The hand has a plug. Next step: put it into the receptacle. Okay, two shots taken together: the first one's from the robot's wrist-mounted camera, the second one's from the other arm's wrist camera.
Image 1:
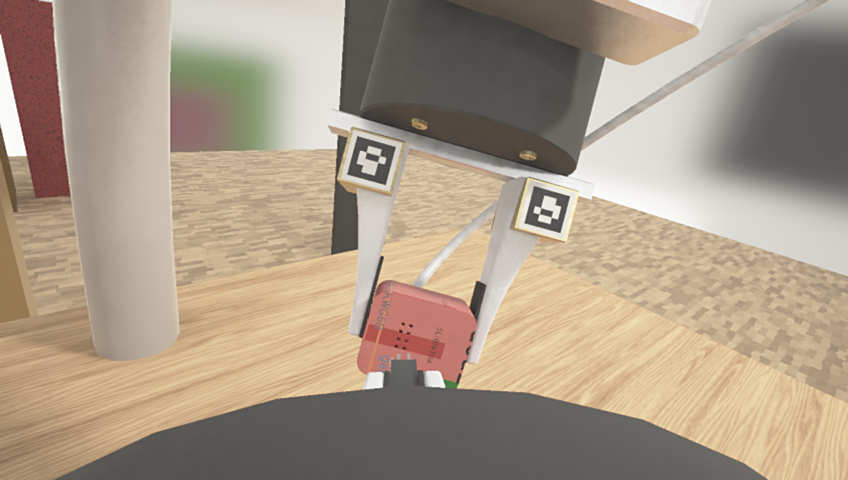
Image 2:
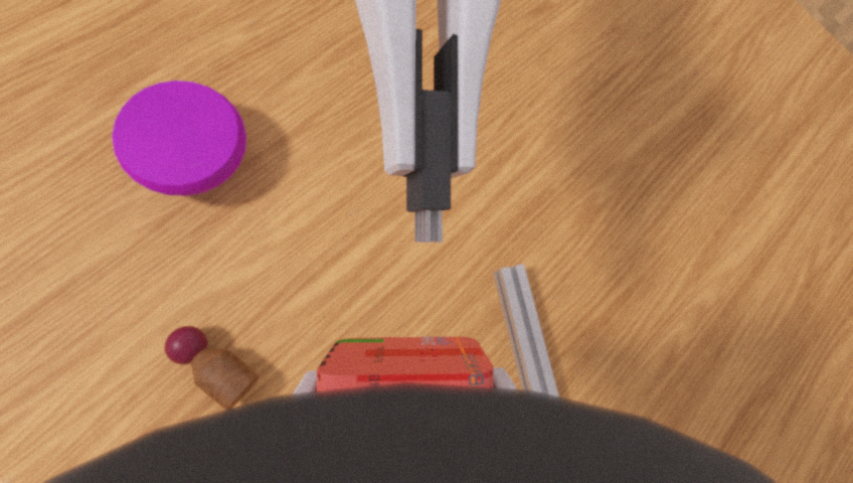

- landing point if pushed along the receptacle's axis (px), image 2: [428, 354]
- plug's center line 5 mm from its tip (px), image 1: [403, 378]
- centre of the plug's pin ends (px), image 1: [403, 369]
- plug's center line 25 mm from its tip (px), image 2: [427, 122]
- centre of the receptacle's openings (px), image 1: [403, 336]
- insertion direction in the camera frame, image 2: [0.00, 1.00, 0.02]
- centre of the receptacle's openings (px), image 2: [428, 354]
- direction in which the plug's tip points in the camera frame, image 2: [0.00, 1.00, 0.02]
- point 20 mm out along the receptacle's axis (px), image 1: [403, 363]

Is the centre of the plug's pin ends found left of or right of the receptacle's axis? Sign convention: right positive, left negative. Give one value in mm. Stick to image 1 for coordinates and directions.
0.0

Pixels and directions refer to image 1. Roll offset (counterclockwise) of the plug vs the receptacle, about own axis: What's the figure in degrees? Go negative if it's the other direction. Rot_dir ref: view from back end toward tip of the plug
16

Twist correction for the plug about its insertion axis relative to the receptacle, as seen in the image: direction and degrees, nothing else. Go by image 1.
clockwise 16°
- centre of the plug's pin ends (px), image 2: [427, 242]
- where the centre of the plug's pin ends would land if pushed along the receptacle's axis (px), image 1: [403, 336]

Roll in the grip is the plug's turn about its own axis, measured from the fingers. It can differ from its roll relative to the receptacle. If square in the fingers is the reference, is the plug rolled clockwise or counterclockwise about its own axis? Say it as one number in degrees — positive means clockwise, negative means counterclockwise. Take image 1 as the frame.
0

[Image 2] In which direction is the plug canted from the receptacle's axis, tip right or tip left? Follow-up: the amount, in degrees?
0°
